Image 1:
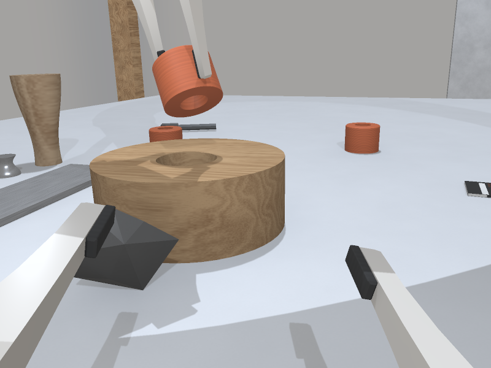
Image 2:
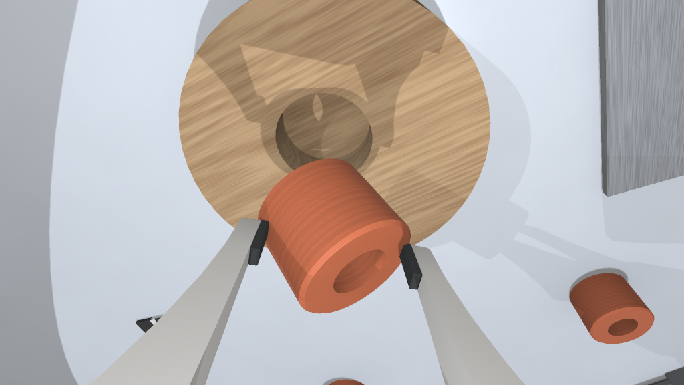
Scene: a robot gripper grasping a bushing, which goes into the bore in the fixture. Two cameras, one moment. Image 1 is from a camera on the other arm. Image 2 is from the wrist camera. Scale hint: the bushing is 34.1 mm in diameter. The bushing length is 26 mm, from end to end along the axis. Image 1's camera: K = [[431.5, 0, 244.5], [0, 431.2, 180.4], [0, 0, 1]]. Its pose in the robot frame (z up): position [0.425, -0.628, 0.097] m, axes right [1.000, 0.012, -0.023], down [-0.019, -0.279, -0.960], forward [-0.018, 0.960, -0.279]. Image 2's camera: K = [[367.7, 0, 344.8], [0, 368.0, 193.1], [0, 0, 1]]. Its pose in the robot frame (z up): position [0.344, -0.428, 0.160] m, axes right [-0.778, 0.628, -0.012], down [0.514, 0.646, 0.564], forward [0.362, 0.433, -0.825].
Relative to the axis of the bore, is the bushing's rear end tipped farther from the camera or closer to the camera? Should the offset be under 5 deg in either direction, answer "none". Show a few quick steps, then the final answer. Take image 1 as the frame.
If it were straight, the bushing would be seen about 84° from end-on
It's seen about 116° from end-on
Its rear end leans 116 - 84 = 32° farther from the camera, so its leading end points closer to the camera
So: Farther

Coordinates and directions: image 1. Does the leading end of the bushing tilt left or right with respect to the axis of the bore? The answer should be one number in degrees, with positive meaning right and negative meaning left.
13

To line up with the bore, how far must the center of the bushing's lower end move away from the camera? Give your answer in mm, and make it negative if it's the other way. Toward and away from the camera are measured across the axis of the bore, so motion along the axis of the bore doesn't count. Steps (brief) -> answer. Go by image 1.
Image 1: leading end at (194, 102), bore at (186, 158)
Image 2: leading end at (311, 205), bore at (324, 140)
Let g be the gap along the axis, d the offset away from image 1's camera, and s the offset to the right in image 1
s ≈ 6.0 mm
In image 1 it looks 30.9 mm out along the axis: 0.97 g + 0.22 d = 30.9
In image 2 it looks -1.0 mm across the axis (right is positive): 0.83 d - 0.56 s = -1.0
Solving: g = 31.2 mm, d = 2.8 mm
So: -2.8

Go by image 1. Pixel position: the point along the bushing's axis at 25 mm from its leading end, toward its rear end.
(181, 64)

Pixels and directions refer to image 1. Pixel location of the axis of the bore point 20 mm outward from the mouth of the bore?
(184, 123)

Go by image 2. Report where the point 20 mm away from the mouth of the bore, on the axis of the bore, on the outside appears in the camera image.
(320, 168)

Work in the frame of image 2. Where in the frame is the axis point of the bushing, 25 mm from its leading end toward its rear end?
(357, 268)

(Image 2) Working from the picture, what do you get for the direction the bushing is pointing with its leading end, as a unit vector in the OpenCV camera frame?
[-0.52, -0.62, 0.58]

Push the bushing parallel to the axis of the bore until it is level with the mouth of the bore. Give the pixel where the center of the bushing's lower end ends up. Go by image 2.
(319, 155)

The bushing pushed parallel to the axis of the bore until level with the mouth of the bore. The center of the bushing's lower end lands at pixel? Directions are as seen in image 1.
(197, 156)

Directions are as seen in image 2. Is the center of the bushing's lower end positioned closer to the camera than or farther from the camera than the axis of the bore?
Farther

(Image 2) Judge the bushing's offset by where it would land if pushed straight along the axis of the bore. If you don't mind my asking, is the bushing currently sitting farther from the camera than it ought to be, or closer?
farther
